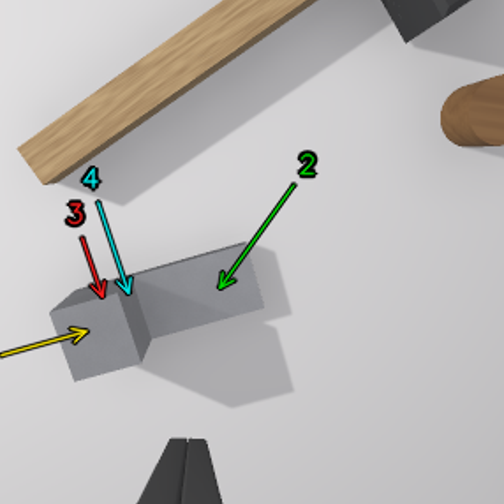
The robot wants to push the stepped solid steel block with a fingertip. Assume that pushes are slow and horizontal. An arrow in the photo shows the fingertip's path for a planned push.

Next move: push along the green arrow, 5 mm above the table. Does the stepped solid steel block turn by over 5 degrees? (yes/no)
yes
